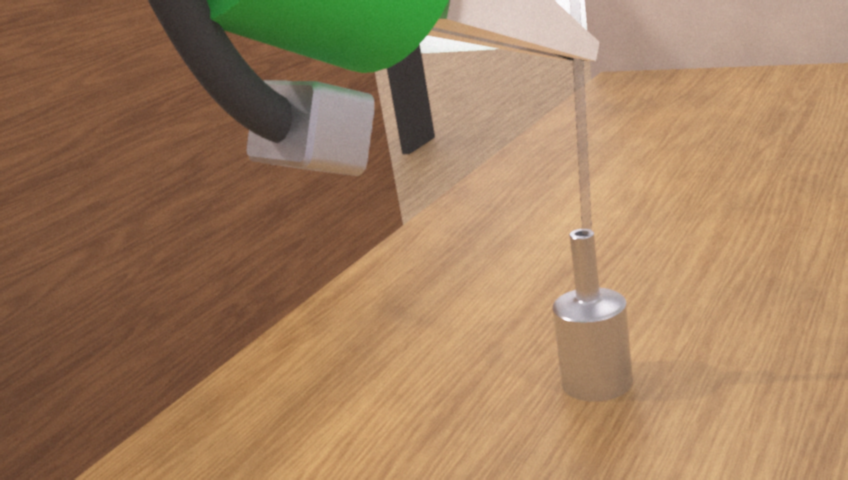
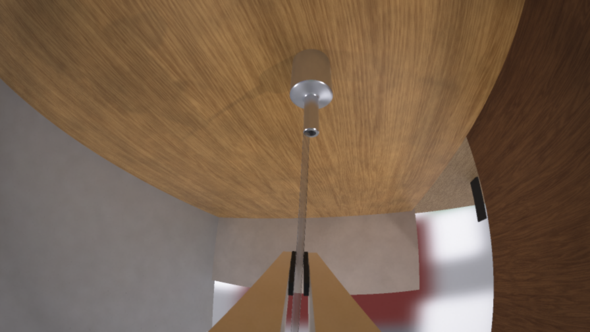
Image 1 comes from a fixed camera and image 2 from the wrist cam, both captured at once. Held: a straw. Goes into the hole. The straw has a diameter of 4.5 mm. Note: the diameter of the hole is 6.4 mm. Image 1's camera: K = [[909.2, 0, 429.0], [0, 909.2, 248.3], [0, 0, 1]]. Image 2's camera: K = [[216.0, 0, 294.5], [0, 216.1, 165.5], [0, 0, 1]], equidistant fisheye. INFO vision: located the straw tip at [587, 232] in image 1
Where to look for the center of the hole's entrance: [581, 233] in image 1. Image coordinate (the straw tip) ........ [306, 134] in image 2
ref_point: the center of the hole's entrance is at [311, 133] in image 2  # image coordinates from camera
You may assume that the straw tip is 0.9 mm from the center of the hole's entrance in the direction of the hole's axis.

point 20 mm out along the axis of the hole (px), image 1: [577, 190]
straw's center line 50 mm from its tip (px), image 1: [581, 120]
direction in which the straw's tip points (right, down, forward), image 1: [0.11, 0.92, 0.37]
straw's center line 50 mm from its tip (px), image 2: [302, 208]
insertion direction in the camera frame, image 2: [0.05, -0.90, 0.44]
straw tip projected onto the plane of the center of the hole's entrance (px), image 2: [306, 132]
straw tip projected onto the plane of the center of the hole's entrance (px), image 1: [587, 234]
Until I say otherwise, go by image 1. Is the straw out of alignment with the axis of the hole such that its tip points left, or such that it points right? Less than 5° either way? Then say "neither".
neither
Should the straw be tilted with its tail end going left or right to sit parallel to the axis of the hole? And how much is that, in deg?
left, 3°
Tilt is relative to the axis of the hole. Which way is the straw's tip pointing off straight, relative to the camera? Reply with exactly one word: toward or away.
toward
